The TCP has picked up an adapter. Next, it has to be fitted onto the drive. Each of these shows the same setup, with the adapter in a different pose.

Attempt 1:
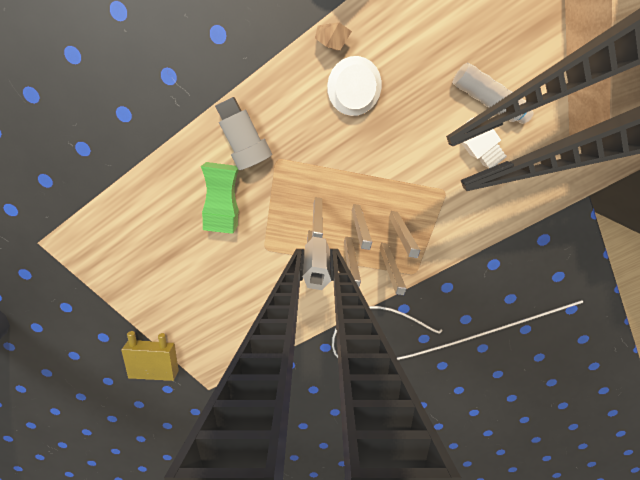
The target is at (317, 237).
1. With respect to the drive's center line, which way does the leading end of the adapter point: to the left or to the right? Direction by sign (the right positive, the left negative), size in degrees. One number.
0.1
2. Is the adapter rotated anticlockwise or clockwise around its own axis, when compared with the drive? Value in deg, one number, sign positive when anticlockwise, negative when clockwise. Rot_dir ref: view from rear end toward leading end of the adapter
0.0
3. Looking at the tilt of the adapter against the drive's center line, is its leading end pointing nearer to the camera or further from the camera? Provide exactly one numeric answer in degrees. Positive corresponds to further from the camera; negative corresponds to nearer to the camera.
0.0
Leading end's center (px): (317, 247)
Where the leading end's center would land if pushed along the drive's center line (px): (317, 237)
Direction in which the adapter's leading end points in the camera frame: [0.00, -0.44, 0.90]

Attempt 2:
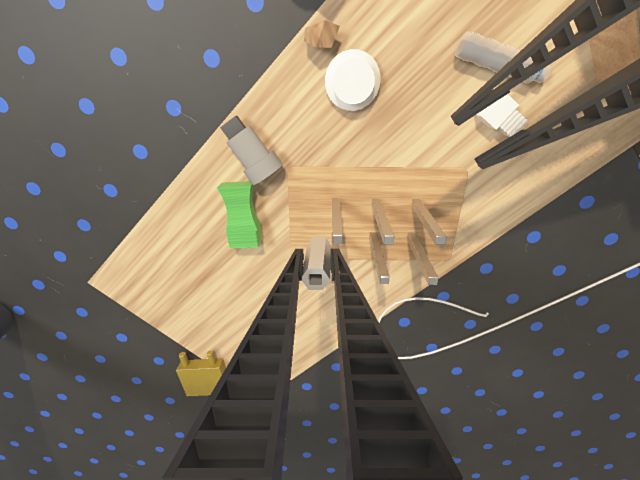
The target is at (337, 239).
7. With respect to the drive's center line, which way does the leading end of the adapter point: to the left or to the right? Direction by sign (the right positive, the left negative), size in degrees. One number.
1.9
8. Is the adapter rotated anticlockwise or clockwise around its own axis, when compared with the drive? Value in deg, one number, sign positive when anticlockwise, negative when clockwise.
0.0
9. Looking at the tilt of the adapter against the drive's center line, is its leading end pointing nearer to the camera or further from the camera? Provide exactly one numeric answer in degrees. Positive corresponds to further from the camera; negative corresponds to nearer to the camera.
-0.9
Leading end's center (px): (319, 246)
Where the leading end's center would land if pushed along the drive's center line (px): (320, 238)
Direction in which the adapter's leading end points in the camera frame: [0.06, -0.46, 0.88]

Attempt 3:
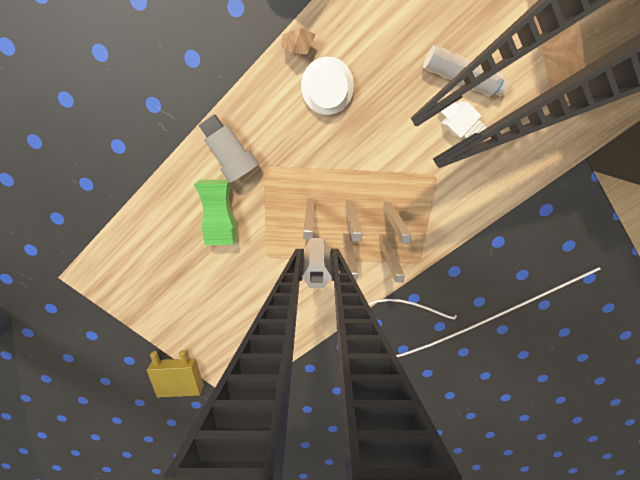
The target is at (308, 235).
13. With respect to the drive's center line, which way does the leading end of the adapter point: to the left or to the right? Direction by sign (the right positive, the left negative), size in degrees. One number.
0.1
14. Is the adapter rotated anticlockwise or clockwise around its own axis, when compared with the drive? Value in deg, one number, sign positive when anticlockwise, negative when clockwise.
2.4
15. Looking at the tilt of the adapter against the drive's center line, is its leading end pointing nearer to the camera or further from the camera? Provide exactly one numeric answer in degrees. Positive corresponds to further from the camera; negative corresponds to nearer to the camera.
1.1
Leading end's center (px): (317, 247)
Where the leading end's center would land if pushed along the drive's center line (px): (317, 235)
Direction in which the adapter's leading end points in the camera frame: [0.00, -0.40, 0.92]

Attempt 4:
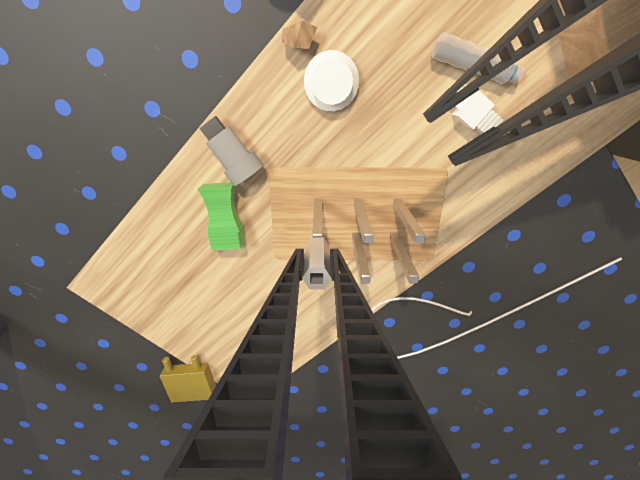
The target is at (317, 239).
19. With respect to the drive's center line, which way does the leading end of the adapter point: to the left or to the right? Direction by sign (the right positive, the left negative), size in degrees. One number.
0.0
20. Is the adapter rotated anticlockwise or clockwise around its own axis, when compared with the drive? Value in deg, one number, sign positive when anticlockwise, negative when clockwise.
0.0
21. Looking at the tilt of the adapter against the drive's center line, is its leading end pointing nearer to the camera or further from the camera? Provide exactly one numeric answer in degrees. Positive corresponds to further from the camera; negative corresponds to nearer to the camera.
0.0
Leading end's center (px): (317, 247)
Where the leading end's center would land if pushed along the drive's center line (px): (317, 239)
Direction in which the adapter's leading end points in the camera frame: [0.00, -0.44, 0.90]

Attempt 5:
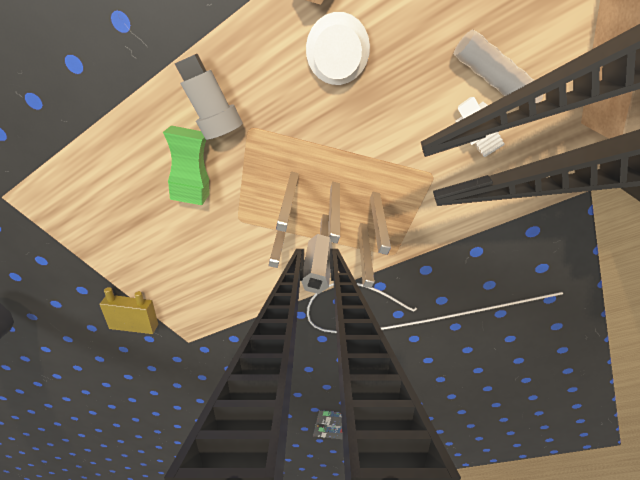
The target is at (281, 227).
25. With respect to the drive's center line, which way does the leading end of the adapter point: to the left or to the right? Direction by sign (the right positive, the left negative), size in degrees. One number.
2.6
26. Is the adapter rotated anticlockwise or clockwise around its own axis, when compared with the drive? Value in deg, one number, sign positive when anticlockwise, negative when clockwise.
-1.7
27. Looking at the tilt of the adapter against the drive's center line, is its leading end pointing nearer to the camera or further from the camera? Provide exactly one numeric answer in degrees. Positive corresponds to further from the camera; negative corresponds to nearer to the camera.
0.8
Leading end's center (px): (320, 243)
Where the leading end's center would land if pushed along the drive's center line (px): (320, 239)
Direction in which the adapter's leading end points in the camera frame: [0.09, -0.58, 0.81]

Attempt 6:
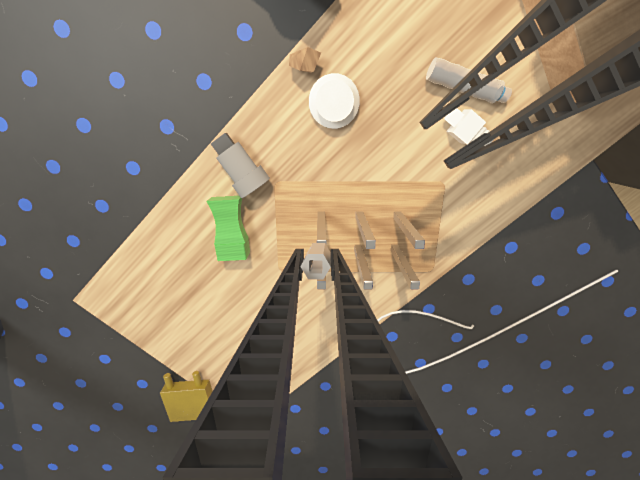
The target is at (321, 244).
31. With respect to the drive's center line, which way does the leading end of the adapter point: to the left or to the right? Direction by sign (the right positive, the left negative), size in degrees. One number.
2.5
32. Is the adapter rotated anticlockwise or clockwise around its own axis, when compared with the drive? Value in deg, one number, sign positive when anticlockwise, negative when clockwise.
0.0
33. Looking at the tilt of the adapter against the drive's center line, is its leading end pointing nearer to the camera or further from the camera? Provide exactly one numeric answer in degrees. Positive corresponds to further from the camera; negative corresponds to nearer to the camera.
12.3
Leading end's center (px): (318, 253)
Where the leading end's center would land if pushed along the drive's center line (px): (318, 242)
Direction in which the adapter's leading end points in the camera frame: [0.04, -0.15, 0.99]

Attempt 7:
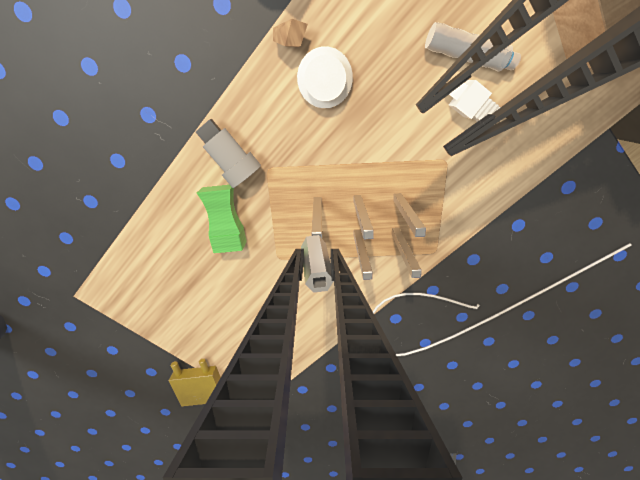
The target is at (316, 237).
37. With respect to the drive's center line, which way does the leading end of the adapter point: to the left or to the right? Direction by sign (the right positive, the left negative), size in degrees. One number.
-6.4
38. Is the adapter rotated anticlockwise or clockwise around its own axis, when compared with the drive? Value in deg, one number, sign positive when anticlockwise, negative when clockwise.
1.5
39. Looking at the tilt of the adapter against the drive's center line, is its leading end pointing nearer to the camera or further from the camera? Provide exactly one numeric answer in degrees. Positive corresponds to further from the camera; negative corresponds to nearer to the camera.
-6.8
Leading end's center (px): (313, 244)
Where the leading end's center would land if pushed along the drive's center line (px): (313, 237)
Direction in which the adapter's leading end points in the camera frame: [-0.11, -0.54, 0.83]

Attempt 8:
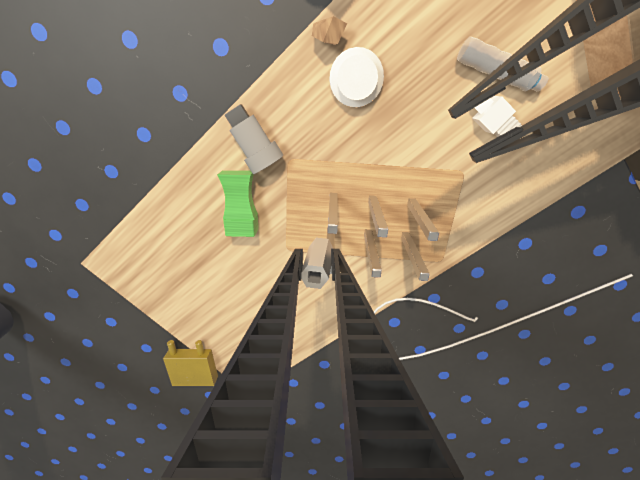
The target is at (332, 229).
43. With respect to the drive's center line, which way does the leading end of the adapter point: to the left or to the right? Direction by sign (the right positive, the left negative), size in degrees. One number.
3.8
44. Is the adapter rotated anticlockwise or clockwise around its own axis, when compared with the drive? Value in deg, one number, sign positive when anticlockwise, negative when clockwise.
-0.8
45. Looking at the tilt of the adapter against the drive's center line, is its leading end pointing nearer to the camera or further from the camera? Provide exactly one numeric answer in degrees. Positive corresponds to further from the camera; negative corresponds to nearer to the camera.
1.0
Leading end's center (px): (321, 247)
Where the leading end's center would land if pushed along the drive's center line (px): (322, 235)
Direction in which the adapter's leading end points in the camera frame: [0.11, -0.41, 0.91]
